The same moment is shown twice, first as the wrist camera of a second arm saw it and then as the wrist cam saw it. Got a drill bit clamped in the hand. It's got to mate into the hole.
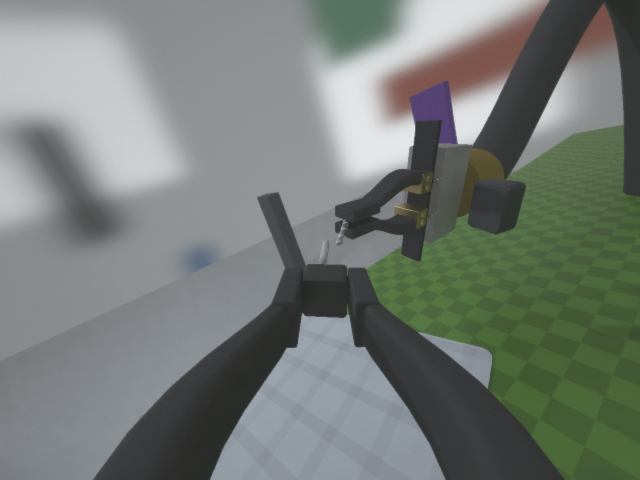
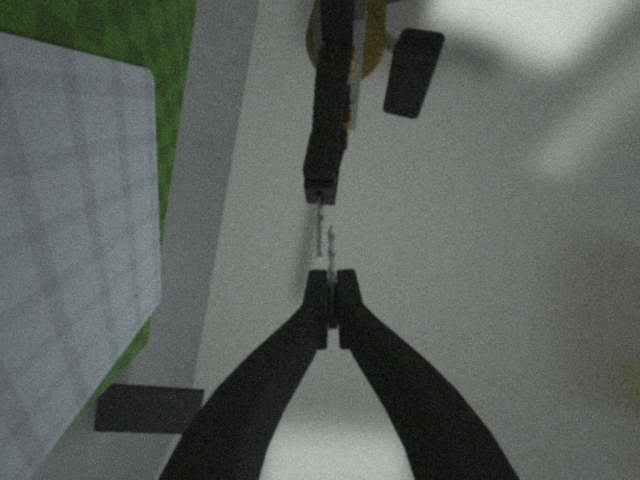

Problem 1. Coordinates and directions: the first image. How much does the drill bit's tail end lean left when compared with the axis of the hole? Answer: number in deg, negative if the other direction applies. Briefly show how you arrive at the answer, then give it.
Leading end at (339, 243)
30 mm back along its center line: (345, 225)
If it were straight, that would be at (340, 225)
The difference has a component of 4.6 px right
At about 1.43 px/mm, that's 4.6 / 1.43 = 3.2 mm
Its tail end leans asin(3.2 / 30) = 6° that way, so its leading end points left
Final answer: -6
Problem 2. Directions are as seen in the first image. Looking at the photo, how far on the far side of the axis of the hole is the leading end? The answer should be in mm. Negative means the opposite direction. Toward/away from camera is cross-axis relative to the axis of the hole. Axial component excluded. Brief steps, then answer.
The first image: leading end at (339, 243), hole at (333, 279)
The second image: leading end at (331, 227), hole at (319, 192)
Let g be the gap along the axis, d the offset away from the first image's camera, and s the offset to the right in the first image
s ≈ 1.6 mm
In the first image it looks 20.6 mm out along the axis: 0.57 g - 0.82 d + 0.01 s = 20.6
In the second image it looks 18.9 mm out along the axis: 0.78 g + 0.08 d - 0.63 s = 18.9
Solving: g = 26.2 mm, d = -6.9 mm
Final answer: -6.9
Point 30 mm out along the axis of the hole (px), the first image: (336, 250)
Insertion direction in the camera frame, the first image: [-0.08, 0.38, -0.92]
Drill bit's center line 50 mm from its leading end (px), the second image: (332, 319)
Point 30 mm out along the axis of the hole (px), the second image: (319, 235)
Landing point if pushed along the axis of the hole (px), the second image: (330, 190)
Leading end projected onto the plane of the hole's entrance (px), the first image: (337, 267)
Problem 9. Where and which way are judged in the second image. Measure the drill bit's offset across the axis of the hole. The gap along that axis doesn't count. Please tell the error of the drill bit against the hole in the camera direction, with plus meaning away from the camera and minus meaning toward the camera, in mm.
-2.3 mm
